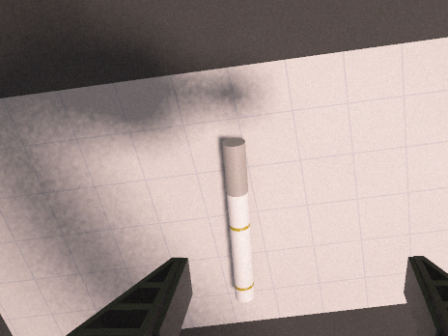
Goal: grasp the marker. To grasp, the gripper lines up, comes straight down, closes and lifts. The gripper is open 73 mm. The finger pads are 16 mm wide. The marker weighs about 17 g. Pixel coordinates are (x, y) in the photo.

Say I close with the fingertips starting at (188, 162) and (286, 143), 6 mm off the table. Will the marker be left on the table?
No
